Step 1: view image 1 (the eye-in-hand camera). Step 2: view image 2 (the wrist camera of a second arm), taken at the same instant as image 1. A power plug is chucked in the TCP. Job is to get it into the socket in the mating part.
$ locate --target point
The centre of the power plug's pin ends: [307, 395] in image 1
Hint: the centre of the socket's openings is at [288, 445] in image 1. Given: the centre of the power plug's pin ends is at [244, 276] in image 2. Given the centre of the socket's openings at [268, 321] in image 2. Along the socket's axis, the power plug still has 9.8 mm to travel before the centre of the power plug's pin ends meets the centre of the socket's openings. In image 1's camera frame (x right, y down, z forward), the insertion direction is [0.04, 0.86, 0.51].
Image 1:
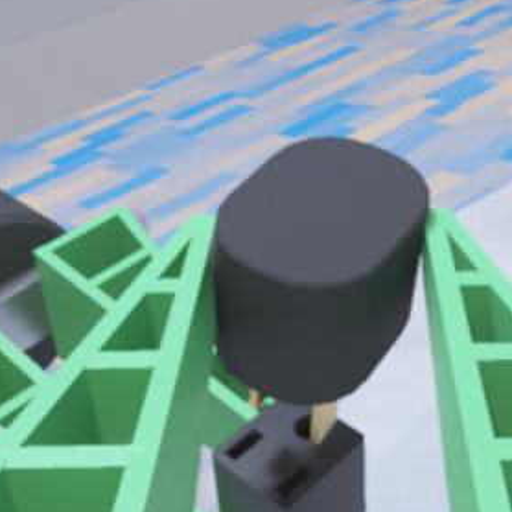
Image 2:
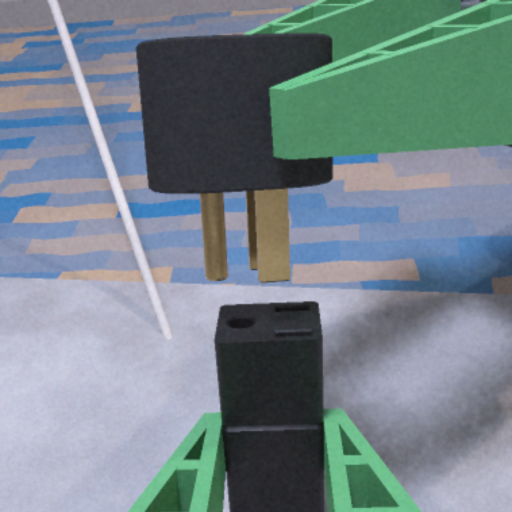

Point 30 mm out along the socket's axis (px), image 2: [261, 180]
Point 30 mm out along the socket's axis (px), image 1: [279, 319]
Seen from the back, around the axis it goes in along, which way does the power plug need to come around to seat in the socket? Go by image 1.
Clockwise
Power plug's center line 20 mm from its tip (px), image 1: [315, 318]
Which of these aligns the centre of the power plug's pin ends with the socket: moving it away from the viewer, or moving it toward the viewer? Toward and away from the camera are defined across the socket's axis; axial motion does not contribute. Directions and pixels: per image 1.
Toward
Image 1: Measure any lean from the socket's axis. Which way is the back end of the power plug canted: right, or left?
It's canted right.
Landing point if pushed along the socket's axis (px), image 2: [247, 319]
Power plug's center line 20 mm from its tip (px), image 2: [240, 178]
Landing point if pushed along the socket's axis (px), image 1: [310, 434]
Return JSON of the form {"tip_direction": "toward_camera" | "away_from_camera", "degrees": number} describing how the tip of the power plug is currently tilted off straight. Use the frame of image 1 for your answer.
{"tip_direction": "away_from_camera", "degrees": 6}
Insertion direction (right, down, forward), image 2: [0.06, 0.88, 0.46]
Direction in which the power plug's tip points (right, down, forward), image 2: [0.04, 0.94, 0.33]
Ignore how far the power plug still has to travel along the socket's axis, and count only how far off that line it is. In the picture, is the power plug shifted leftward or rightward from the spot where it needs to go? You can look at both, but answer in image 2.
It's shifted leftward.
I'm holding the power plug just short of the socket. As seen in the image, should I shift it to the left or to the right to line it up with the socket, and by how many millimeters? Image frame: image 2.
To the right, 4.5 mm
